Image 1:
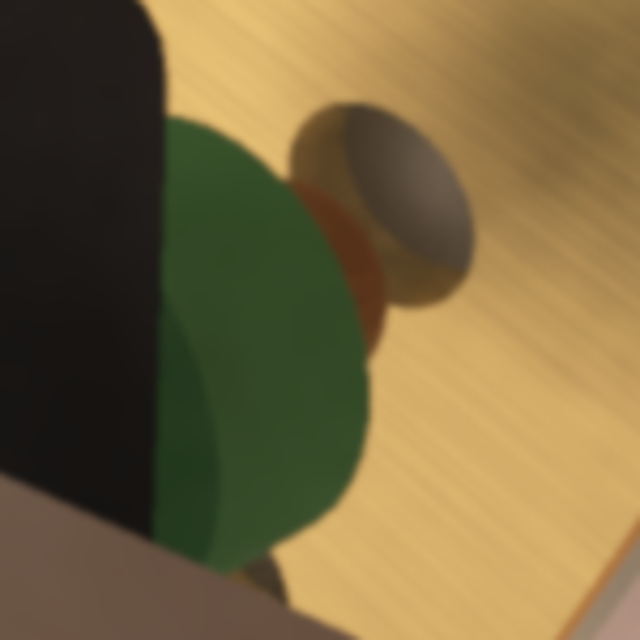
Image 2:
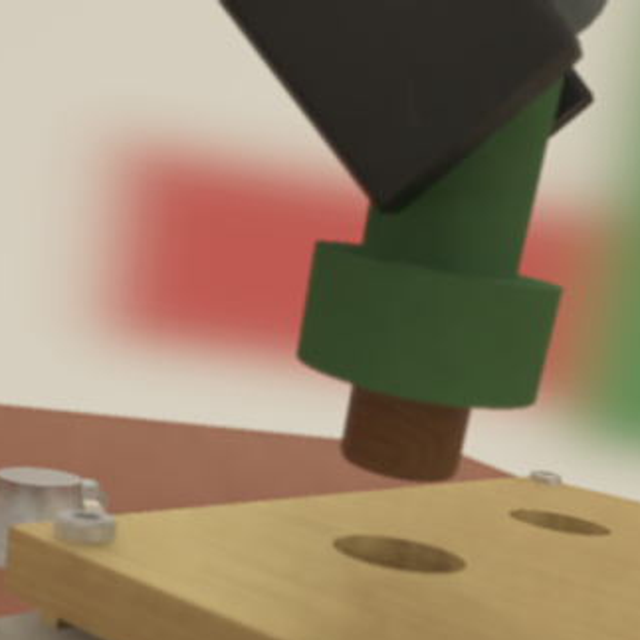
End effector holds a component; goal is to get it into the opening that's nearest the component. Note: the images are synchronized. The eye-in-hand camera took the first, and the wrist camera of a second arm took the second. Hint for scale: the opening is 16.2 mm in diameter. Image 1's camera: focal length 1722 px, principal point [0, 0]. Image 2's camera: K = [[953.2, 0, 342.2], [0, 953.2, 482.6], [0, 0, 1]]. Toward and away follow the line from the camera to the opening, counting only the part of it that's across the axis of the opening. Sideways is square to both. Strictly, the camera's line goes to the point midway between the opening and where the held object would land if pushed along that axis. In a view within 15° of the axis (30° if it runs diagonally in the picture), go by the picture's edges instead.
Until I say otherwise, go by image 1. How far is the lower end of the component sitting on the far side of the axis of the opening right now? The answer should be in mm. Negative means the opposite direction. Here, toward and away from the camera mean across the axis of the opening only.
-1.4

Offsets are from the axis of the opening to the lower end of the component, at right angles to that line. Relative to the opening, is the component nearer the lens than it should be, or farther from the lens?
Nearer

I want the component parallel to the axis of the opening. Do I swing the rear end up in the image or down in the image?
down

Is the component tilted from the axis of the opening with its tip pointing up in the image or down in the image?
down

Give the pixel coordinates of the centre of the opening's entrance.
[376, 206]

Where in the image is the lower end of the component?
[307, 276]

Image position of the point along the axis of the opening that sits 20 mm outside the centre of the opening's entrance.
[195, 328]

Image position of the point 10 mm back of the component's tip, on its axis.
[203, 322]

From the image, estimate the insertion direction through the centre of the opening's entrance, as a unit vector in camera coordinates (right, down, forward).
[0.72, -0.32, 0.61]

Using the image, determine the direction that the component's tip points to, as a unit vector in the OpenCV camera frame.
[0.77, -0.20, 0.61]

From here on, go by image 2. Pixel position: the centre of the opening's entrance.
[399, 553]

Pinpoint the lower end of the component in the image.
[397, 462]

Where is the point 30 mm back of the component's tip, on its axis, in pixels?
[451, 201]

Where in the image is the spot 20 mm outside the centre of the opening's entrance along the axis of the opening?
[426, 386]

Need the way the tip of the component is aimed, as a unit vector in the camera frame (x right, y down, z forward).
[-0.17, 0.94, 0.30]

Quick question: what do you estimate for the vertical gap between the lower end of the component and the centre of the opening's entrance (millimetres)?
10.7 mm

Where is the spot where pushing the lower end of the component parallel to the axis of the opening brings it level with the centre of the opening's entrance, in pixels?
[383, 550]

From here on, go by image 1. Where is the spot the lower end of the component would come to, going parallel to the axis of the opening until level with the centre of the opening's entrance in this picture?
[399, 213]

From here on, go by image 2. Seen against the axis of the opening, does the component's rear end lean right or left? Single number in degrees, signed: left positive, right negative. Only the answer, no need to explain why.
-2

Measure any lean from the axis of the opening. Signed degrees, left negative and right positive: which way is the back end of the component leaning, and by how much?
+2°
